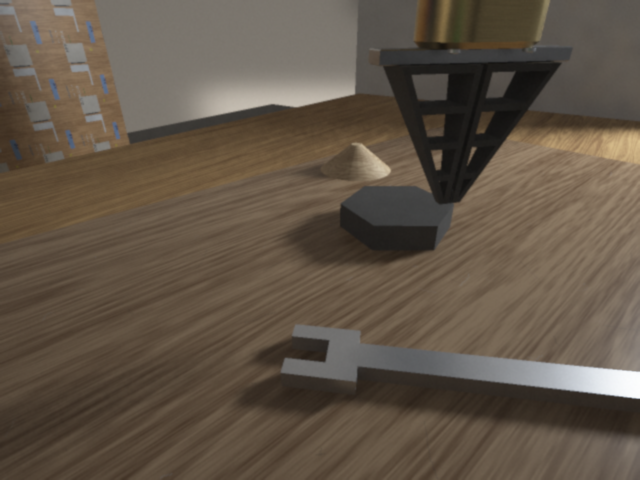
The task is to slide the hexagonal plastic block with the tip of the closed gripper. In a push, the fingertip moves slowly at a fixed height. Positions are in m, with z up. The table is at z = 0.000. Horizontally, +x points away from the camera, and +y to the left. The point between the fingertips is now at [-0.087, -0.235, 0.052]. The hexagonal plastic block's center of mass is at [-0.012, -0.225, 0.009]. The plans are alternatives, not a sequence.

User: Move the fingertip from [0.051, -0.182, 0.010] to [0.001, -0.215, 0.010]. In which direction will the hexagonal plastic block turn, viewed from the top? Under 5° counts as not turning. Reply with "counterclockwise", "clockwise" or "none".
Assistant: none

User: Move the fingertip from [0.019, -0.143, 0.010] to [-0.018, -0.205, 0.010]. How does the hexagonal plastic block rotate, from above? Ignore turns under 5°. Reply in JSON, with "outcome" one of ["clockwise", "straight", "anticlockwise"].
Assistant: {"outcome": "anticlockwise"}

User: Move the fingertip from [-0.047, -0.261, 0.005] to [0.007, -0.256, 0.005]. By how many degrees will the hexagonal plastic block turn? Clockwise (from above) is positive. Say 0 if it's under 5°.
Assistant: -28

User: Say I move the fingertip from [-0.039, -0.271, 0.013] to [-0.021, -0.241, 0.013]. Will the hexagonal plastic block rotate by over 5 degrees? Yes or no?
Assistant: No

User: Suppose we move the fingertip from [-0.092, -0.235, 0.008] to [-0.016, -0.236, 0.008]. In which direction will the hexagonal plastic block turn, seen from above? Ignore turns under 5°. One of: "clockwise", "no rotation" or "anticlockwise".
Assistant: anticlockwise

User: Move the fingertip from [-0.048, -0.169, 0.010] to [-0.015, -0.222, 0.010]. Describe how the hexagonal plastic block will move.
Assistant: It slides along with almost no turn.

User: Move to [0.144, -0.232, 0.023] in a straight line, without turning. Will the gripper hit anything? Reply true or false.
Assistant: false

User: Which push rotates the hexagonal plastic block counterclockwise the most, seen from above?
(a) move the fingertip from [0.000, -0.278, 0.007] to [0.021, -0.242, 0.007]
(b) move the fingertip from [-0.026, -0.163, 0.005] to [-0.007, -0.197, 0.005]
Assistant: (a)

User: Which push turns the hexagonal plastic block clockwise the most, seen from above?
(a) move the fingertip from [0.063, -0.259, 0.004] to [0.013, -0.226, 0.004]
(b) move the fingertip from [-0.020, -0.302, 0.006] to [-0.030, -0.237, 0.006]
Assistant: (b)
